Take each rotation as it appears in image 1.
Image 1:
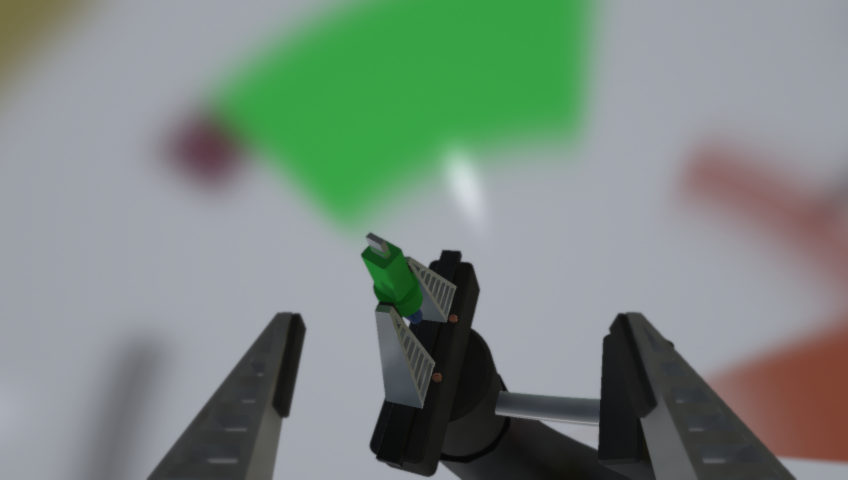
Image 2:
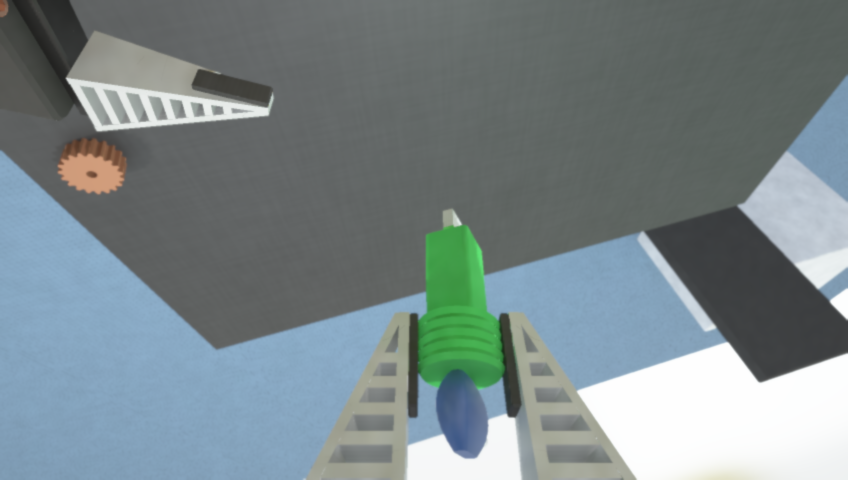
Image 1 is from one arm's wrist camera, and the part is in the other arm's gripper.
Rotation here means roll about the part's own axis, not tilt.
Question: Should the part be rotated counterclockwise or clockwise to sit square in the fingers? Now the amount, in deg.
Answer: 23° counterclockwise
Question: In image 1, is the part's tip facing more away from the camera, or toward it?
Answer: toward
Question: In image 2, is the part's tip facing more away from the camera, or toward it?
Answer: away
